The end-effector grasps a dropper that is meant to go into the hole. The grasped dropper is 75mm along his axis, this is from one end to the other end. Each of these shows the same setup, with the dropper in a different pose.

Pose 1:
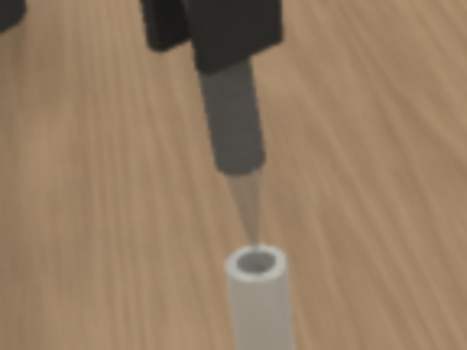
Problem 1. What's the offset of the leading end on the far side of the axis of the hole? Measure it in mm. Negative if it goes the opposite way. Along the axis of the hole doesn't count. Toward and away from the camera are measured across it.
-0.1

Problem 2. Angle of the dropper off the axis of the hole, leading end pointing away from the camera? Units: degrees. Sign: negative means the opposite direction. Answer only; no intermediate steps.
-2

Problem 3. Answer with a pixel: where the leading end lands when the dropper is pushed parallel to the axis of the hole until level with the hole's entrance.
(256, 262)

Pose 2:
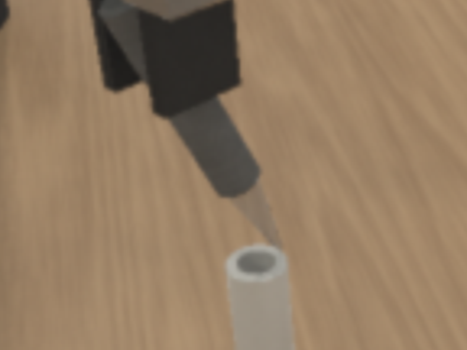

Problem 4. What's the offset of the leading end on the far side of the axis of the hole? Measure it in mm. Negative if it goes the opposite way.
3.3

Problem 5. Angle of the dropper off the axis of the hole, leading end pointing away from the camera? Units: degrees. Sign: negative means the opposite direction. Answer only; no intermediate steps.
6

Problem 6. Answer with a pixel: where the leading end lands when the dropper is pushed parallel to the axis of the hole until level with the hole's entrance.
(281, 251)

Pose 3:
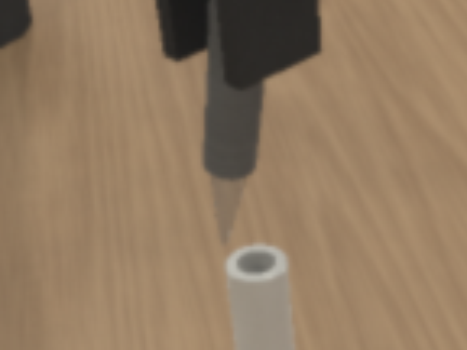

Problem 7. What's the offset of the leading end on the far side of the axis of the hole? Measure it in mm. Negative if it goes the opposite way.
-4.8

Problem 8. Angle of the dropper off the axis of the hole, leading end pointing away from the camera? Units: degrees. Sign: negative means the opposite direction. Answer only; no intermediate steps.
10

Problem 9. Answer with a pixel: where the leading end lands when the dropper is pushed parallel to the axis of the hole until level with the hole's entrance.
(228, 277)

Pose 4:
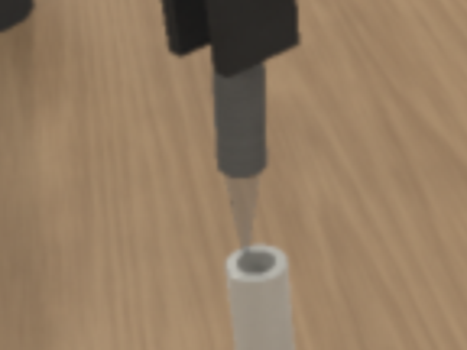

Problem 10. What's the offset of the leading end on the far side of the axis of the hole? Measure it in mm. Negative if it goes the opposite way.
4.1

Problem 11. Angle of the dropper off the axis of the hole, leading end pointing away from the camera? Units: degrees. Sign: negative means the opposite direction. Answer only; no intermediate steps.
-4

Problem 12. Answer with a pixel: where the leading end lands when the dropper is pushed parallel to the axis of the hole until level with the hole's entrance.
(245, 253)

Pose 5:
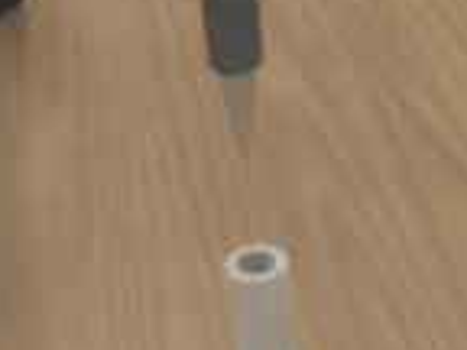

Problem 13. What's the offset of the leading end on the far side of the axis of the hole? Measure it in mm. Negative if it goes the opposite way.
0.0

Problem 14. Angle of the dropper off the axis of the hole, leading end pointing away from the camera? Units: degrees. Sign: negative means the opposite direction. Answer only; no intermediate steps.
0

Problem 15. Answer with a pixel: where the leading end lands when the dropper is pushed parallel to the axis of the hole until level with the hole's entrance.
(256, 262)

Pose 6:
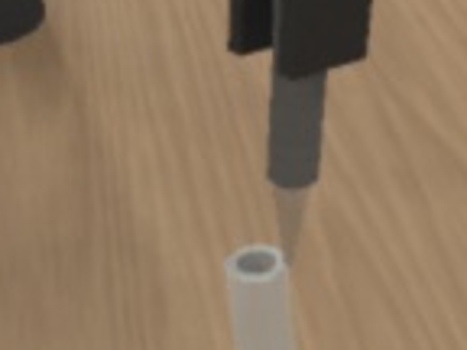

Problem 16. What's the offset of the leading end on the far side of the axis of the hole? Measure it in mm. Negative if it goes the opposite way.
-4.8

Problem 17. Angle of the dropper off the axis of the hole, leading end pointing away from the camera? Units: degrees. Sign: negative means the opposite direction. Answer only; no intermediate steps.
-4

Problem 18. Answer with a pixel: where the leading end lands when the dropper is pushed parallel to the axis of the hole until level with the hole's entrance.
(287, 271)

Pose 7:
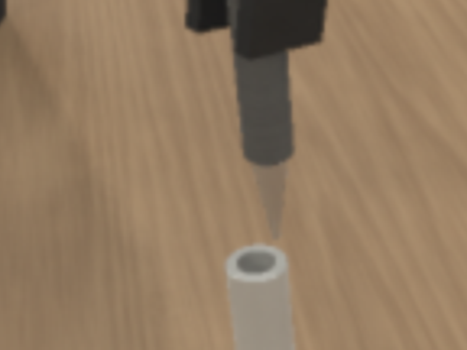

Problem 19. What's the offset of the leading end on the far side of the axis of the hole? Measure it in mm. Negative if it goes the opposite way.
3.0

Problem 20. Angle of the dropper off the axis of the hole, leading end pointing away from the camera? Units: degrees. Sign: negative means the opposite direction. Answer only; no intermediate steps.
0

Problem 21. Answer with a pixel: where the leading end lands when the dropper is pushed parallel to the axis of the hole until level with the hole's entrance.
(277, 252)
